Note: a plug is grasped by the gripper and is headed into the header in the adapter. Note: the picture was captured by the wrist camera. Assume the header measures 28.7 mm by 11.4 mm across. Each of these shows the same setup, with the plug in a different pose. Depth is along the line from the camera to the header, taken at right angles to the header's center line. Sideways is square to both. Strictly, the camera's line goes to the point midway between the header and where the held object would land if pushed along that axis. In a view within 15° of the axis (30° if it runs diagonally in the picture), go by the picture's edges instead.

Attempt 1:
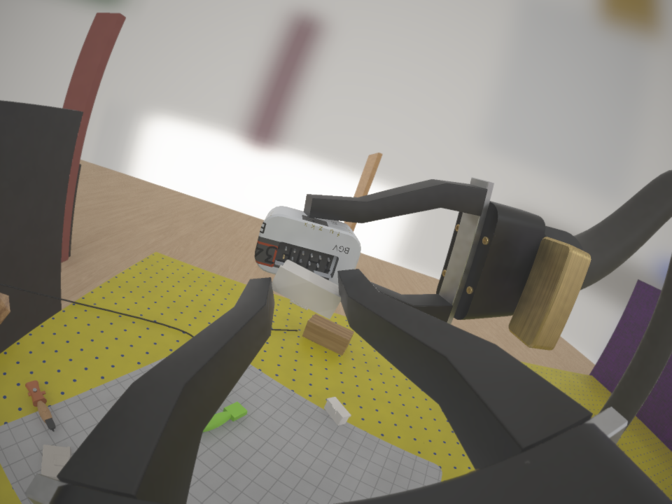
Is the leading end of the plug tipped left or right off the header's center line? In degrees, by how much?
right, 8°
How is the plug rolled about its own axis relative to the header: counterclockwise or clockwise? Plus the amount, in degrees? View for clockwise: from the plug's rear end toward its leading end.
clockwise, 11°
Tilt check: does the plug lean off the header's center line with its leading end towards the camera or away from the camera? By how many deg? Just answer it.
away, 3°
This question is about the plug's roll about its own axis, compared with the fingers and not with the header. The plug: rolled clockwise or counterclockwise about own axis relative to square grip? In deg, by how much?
clockwise, 32°
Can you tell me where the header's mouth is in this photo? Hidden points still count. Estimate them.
(306, 260)
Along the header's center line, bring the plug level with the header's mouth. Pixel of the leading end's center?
(308, 280)

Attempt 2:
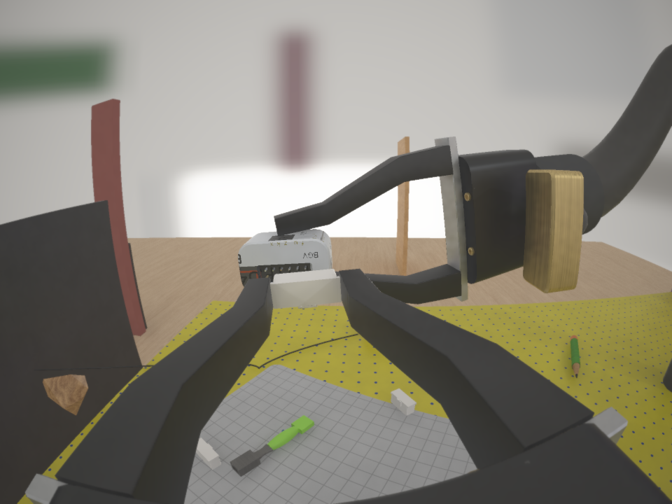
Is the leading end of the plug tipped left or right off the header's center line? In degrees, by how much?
left, 7°
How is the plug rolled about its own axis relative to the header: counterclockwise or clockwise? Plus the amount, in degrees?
0°
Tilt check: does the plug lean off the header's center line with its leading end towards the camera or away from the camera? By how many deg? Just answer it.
away, 4°
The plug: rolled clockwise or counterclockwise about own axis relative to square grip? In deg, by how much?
0°
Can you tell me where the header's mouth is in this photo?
(284, 274)
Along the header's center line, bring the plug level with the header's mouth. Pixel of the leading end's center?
(307, 273)
